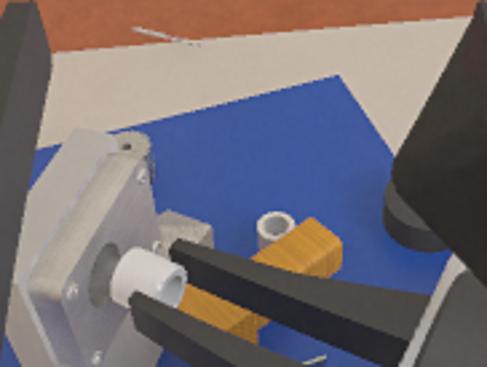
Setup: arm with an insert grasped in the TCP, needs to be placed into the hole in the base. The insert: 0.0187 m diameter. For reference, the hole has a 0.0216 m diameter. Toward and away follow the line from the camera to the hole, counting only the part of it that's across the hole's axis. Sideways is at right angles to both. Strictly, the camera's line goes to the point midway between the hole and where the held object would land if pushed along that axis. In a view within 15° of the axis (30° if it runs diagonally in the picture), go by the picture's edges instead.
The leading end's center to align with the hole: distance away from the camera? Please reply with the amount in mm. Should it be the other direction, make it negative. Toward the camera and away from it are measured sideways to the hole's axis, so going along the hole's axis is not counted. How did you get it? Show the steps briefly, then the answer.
Leading end at (128, 274), hole at (104, 275)
Gap along the axis ≈ 8.9 mm
Pushed straight in, it lands at (103, 267)
Its miss has a component of 3.6 px nearer to the camera
Scale that way ≈ 1.28 px/mm
Offset = 3.6 / 1.28 = 2.8 mm
=> 2.8
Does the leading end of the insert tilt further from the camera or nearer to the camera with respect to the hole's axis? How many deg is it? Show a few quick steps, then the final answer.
If it were straight, the insert would be seen about 68° from end-on
It's seen about 63° from end-on
Its back end leans 68 - 63 = 5° nearer to the camera, so its leading end points further from the camera
=> further, 5°
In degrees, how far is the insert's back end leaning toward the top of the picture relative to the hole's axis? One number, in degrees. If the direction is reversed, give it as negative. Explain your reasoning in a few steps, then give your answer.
Leading end at (128, 274)
10 mm back along its center line: (154, 287)
If it were straight, that would be at (157, 282)
The difference has a component of 5.3 px toward the bottom of the picture
At about 3.23 px/mm, that's 5.3 / 3.23 = 1.6 mm
Its back end leans asin(1.6 / 10) = 9° that way, so its leading end points toward the top of the picture
=> -9
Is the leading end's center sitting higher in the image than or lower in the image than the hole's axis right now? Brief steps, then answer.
Leading end at (128, 274), hole at (104, 275)
Gap along the axis ≈ 8.9 mm
Pushed straight in, it lands at (103, 267)
Its miss has a component of 6.5 px toward the top of the picture
Scale that way ≈ 3.12 px/mm
Offset = 6.5 / 3.12 = 2.1 mm
=> higher
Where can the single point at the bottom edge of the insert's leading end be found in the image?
(116, 301)
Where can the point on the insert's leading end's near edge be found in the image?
(114, 270)
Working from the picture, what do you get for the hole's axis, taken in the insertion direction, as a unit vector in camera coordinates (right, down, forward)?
[-0.95, -0.15, 0.28]
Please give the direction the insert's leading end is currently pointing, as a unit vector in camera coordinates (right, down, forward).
[-0.88, -0.27, 0.40]
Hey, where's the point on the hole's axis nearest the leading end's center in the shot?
(130, 282)
